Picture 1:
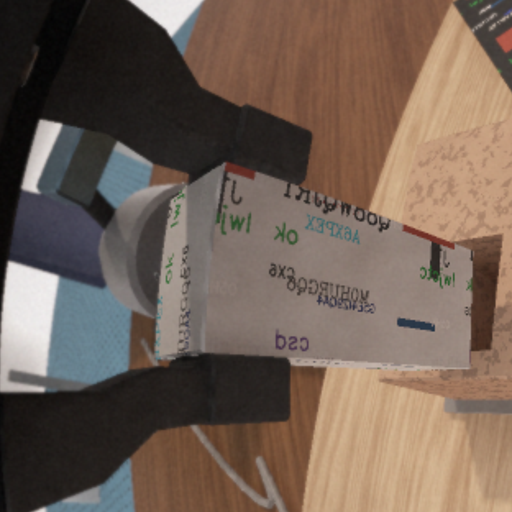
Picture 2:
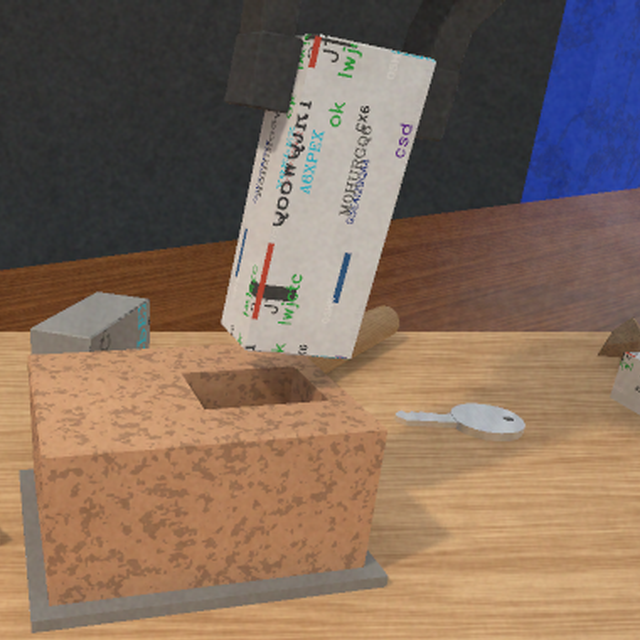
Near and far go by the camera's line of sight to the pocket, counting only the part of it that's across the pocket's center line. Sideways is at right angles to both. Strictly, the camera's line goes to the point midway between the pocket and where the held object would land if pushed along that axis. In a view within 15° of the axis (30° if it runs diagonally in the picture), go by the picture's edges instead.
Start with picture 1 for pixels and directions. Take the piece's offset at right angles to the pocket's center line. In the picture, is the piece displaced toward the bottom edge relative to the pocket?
Yes

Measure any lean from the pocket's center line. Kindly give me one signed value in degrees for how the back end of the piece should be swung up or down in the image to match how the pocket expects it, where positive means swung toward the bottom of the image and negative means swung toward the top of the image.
-7.6°

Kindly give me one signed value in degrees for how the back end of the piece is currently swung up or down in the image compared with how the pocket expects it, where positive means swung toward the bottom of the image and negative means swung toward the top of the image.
+7.6°

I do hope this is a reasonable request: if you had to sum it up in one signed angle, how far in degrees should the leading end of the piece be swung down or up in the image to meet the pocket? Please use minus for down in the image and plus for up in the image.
-7.6°

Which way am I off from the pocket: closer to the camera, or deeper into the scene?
Closer to the camera.

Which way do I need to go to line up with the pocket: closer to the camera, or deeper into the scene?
Deeper into the scene.
